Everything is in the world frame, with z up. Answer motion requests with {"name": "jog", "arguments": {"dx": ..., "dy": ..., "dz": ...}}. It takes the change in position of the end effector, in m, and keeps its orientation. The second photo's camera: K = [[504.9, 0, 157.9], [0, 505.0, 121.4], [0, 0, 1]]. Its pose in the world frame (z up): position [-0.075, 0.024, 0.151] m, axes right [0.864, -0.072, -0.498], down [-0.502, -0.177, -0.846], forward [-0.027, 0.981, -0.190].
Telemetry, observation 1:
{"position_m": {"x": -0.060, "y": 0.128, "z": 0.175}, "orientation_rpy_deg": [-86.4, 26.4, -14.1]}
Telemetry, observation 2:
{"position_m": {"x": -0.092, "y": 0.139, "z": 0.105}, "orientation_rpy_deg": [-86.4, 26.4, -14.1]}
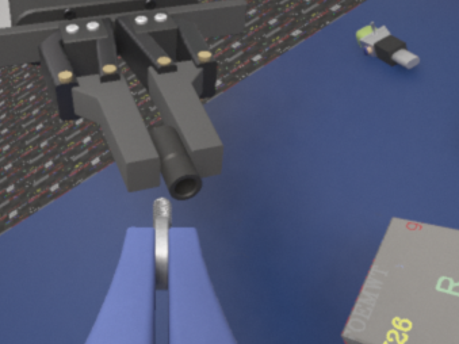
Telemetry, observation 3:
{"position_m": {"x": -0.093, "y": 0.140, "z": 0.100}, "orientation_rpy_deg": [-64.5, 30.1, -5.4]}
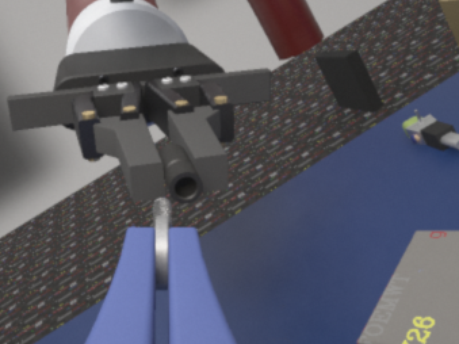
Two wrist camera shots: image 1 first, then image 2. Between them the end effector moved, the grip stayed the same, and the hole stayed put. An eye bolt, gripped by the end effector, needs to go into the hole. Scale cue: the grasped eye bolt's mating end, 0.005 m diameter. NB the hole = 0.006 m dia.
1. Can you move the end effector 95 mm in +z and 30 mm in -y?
{"name": "jog", "arguments": {"dx": 0.000, "dy": -0.030, "dz": 0.095}}

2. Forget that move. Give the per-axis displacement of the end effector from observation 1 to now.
{"x": -0.033, "y": 0.012, "z": -0.075}
